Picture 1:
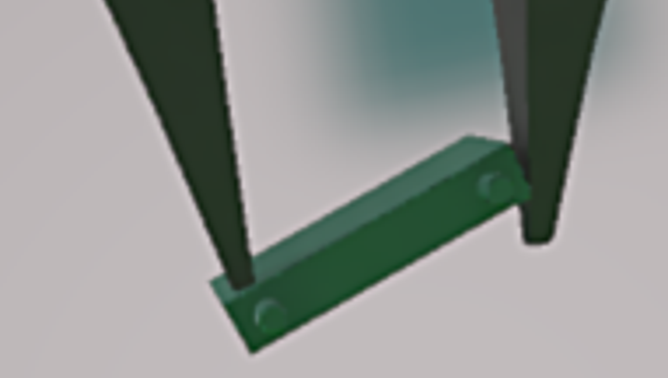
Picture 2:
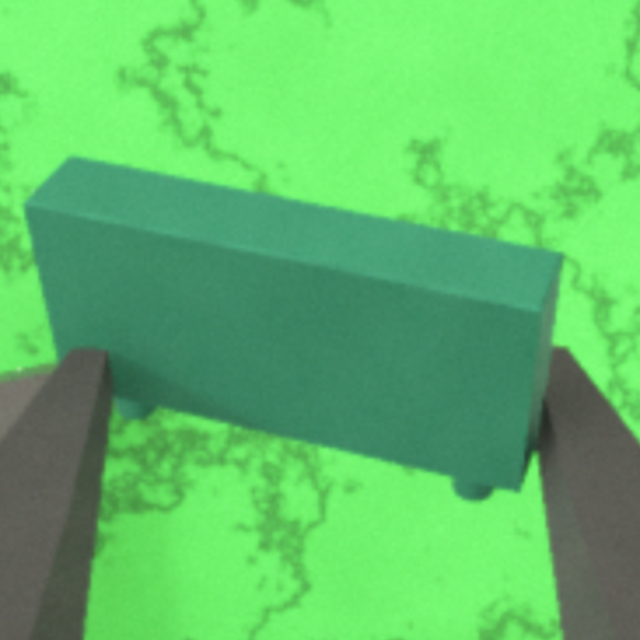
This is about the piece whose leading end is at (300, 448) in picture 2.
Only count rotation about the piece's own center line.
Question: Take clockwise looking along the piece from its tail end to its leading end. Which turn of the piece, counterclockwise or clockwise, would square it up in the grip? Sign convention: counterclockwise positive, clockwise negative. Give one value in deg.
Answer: 21

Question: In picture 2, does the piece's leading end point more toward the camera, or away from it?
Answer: away
